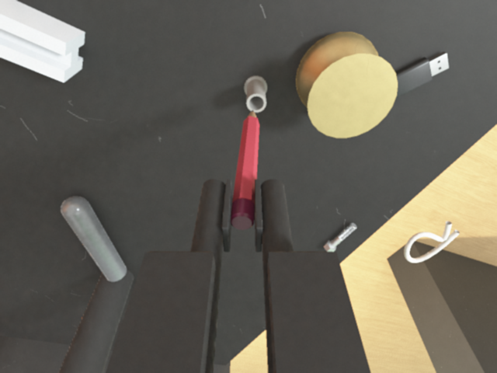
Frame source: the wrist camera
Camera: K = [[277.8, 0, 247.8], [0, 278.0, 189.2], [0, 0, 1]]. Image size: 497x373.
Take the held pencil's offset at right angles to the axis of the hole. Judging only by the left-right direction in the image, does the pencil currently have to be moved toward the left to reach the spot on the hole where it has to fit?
No
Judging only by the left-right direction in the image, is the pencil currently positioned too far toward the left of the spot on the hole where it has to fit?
Yes
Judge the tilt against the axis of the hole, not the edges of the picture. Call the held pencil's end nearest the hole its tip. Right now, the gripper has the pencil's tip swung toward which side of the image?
Right
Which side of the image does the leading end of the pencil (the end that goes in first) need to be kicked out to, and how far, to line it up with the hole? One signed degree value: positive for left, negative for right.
3°
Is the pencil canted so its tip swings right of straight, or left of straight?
Right
